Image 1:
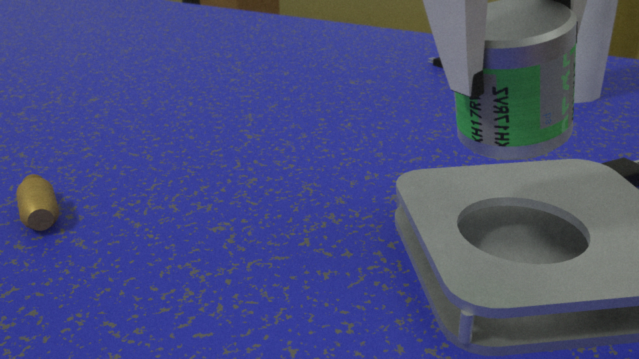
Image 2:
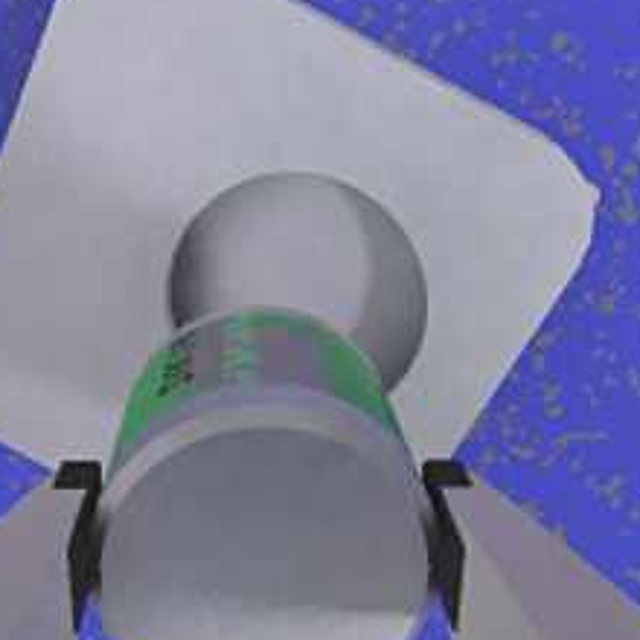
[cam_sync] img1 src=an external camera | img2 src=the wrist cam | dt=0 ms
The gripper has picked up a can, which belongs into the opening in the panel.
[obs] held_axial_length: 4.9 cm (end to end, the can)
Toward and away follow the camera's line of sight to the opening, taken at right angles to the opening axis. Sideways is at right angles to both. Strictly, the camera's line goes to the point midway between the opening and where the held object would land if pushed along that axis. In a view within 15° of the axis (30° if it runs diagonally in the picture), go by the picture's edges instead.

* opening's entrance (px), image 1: (522, 227)
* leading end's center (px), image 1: (513, 132)
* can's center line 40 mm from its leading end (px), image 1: (511, 41)
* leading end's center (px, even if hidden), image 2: (257, 428)
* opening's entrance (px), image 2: (292, 307)
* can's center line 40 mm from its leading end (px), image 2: (262, 542)
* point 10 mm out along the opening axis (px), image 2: (284, 320)
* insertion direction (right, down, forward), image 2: [0.20, -0.38, 0.90]
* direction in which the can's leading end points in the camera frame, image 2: [0.00, -0.38, 0.92]
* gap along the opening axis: 40 mm
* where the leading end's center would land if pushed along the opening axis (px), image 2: (293, 356)
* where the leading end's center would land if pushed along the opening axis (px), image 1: (502, 217)
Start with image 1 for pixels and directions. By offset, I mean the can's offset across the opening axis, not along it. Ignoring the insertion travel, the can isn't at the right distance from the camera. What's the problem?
It's too far from the camera.
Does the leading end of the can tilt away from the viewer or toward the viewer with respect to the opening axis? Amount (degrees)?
away, 9.3 degrees
